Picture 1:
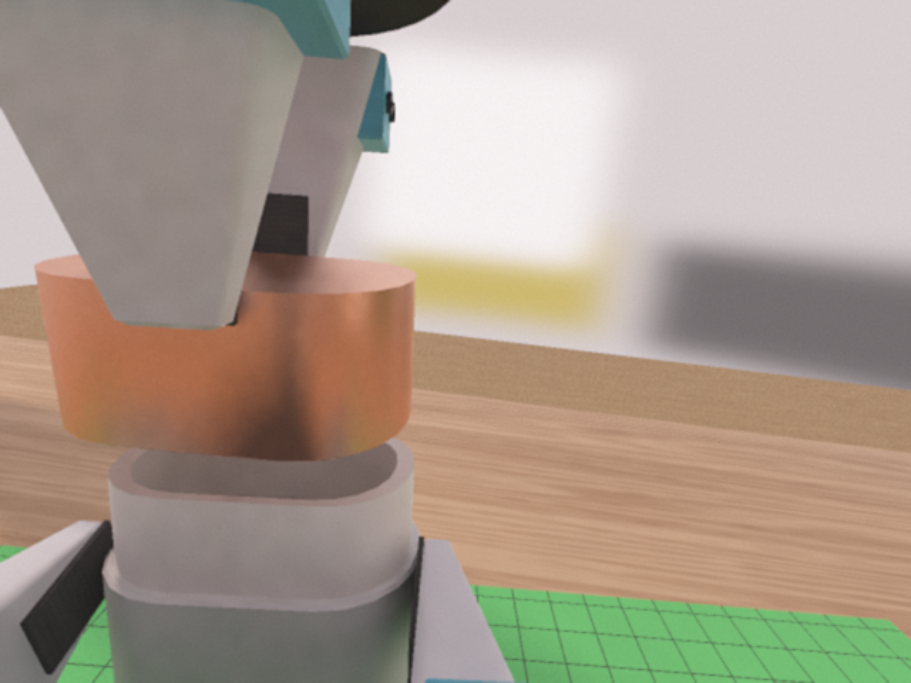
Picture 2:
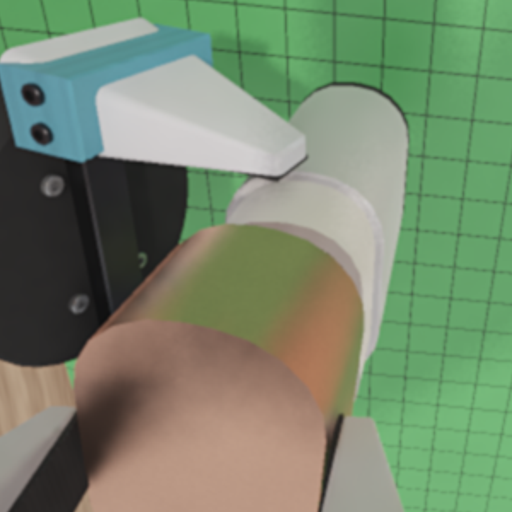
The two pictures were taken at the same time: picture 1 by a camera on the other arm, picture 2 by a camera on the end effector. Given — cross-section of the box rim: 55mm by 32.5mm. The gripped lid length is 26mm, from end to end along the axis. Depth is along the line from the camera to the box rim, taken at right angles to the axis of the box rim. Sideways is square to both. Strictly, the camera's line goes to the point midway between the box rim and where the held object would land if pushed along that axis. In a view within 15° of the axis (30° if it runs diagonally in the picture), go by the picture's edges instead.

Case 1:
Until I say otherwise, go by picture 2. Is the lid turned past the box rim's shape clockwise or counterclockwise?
clockwise

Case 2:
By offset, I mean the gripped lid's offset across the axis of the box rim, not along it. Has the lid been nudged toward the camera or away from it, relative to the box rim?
Toward it

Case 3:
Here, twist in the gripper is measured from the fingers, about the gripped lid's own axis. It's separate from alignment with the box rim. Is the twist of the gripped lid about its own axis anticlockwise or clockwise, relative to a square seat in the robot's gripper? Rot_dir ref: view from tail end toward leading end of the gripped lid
Clockwise

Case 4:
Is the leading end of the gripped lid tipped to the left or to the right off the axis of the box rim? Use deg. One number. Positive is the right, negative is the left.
3.7

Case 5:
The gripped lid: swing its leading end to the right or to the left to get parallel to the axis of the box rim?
Left
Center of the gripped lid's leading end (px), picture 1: (249, 404)
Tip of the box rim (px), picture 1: (271, 458)
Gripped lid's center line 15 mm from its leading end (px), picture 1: (244, 327)
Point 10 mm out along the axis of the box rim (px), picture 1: (270, 409)
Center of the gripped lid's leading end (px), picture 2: (262, 358)
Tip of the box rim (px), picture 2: (284, 334)
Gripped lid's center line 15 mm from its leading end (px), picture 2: (229, 419)
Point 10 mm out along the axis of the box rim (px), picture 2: (270, 368)
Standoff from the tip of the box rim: 11.1 mm
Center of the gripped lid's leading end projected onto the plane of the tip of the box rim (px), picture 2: (278, 320)
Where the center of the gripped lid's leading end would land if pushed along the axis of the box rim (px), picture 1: (251, 459)

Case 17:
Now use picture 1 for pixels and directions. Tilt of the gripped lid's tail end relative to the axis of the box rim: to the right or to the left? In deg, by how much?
Left, 1.4°
